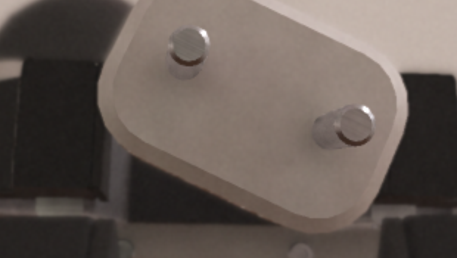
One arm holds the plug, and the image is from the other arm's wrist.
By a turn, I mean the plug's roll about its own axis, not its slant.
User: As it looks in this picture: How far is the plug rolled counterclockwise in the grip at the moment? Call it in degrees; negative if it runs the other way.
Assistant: -24
